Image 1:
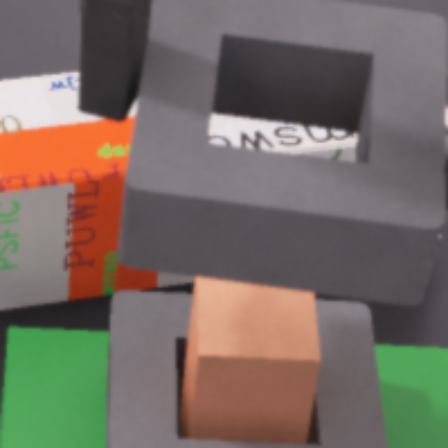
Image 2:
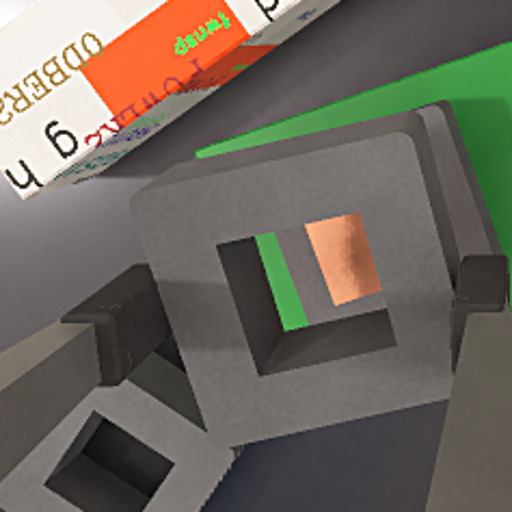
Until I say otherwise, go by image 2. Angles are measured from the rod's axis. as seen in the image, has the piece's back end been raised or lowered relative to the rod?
it's been lowered.

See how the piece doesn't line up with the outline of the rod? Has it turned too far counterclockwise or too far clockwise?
clockwise

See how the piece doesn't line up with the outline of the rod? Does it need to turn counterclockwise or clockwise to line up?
counterclockwise

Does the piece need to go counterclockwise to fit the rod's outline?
Yes

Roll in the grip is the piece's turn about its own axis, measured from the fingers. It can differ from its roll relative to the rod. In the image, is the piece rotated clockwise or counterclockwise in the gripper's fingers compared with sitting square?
counterclockwise

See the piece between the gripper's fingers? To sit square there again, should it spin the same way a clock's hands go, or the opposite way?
It should spin the same way as a clock's hands, by 11°.

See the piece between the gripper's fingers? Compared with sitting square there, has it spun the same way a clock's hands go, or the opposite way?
It has spun the opposite way to a clock's hands, by 11°.

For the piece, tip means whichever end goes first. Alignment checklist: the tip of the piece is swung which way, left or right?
left

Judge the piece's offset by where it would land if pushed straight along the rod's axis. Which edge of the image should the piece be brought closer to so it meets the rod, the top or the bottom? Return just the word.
bottom

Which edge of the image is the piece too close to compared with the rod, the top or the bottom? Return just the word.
top
